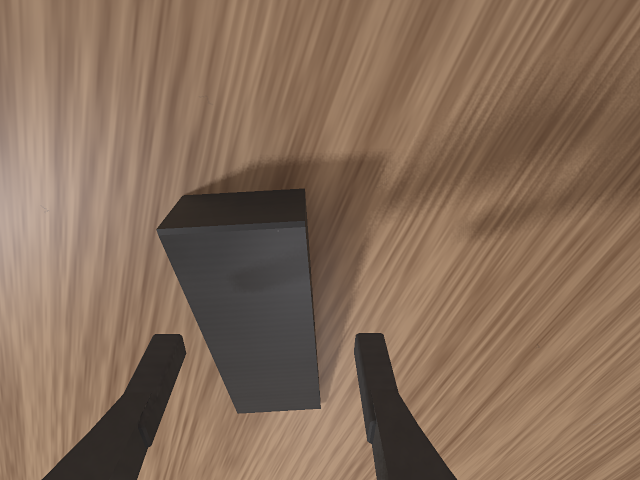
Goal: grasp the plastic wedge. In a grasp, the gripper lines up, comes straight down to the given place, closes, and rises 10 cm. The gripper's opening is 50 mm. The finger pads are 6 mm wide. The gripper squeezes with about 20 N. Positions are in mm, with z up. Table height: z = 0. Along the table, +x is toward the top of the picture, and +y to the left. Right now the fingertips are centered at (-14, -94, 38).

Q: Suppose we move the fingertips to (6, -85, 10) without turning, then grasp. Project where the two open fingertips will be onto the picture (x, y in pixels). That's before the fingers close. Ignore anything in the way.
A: (171, 236) and (321, 238)

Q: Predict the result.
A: It's held firmly, and lifts cleanly.

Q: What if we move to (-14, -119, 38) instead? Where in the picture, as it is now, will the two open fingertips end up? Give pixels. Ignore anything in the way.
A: (270, 341) and (436, 340)

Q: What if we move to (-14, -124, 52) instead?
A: (284, 380) and (471, 378)

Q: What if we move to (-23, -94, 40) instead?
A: (189, 370) and (353, 369)

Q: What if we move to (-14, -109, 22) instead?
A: (242, 305) and (389, 304)

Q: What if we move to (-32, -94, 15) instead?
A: (212, 332) and (344, 331)

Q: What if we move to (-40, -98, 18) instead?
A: (223, 352) and (353, 351)
